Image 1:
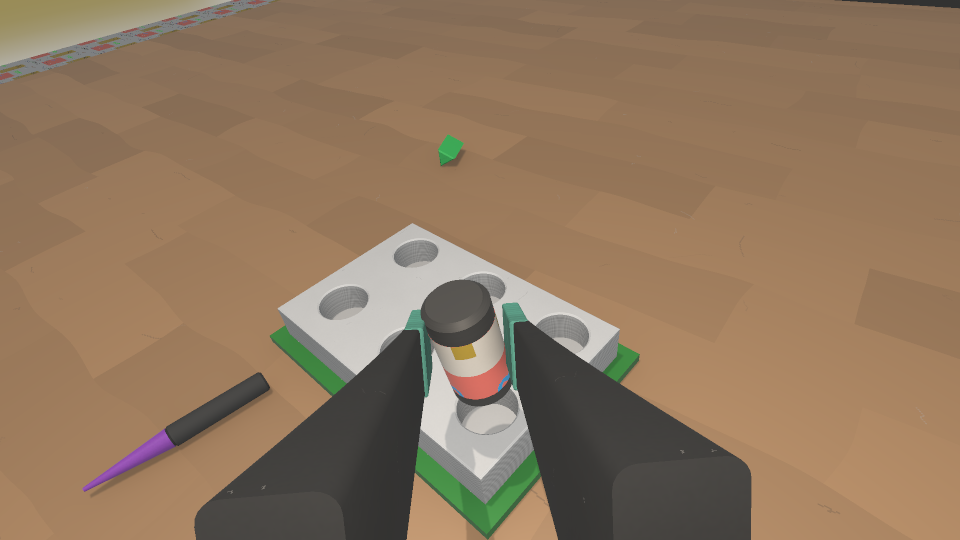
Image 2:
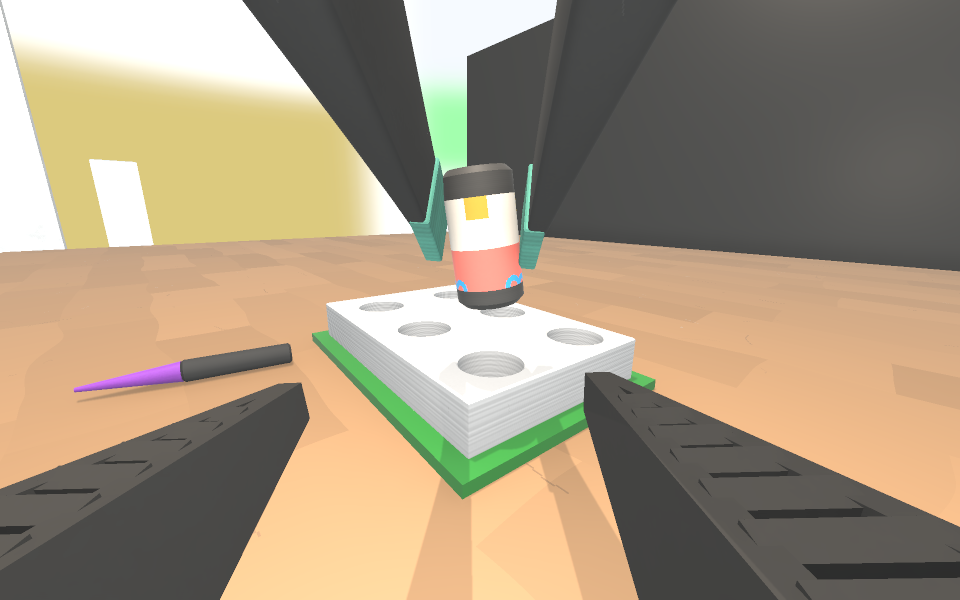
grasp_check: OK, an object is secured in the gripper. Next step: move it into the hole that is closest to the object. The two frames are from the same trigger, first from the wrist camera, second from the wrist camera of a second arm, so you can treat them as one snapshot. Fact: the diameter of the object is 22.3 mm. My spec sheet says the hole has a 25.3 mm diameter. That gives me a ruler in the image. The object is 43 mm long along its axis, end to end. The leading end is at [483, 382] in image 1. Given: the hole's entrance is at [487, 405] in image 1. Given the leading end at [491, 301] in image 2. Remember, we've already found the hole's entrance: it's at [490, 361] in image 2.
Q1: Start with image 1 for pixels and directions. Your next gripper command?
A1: Tilt the object's upper end 8° to the right, pivoting on its leading end. Shift the object 8.2 mm away from the viewer. Then push it straight in.
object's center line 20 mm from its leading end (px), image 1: [471, 347]
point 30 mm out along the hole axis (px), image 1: [480, 357]
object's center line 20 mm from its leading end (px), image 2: [484, 242]
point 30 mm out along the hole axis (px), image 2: [492, 283]
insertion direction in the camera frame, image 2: [-0.01, 0.97, 0.25]
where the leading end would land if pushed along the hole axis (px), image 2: [490, 370]
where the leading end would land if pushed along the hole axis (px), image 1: [489, 422]

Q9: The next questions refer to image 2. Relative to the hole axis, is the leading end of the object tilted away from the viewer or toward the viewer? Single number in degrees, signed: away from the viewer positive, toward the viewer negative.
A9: 1
